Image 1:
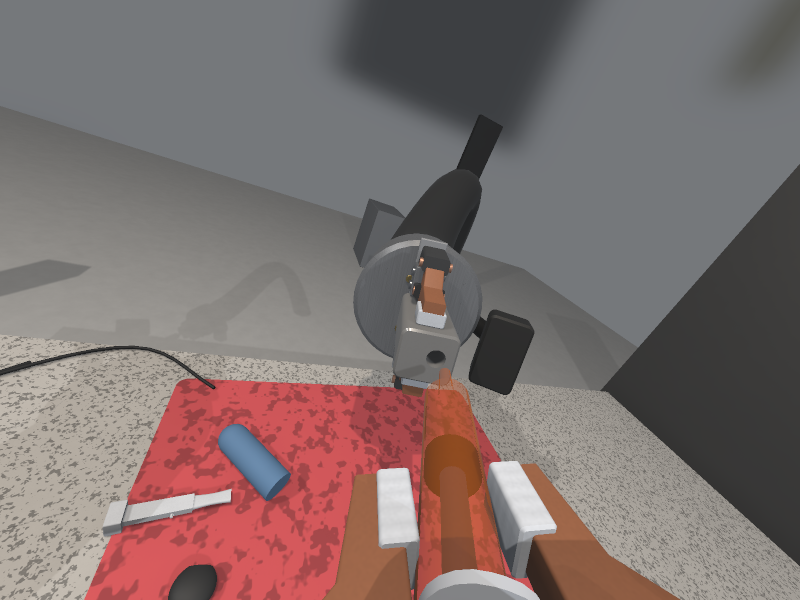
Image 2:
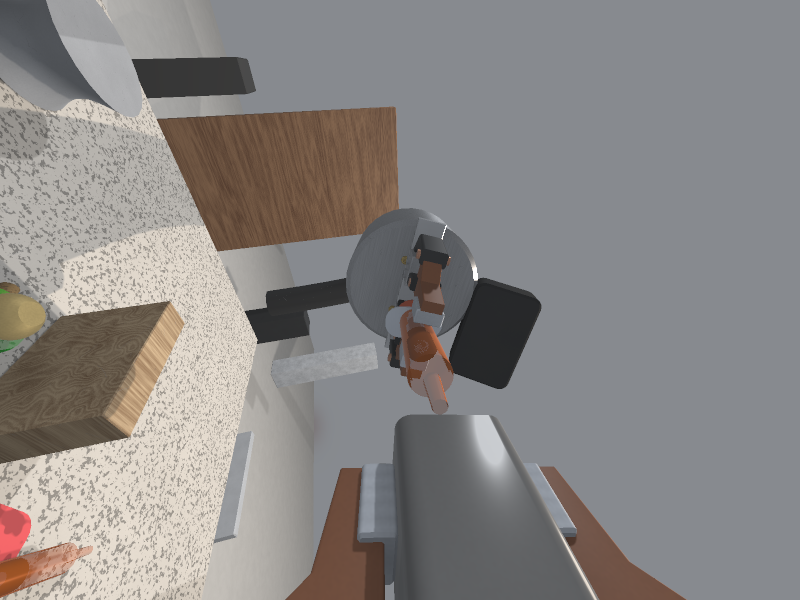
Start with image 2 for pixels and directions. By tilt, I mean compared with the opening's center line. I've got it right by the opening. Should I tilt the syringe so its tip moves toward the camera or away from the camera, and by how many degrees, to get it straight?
Tip away from the camera, 5.9°
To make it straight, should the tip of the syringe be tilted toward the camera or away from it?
The tip should be tilted 5.9° away from the camera.
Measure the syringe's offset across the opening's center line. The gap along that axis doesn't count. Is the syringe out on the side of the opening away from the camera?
No
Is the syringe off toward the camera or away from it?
toward
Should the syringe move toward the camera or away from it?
away
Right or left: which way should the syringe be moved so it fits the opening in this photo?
left
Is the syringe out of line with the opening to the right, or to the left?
right
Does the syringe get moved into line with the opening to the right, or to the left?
left
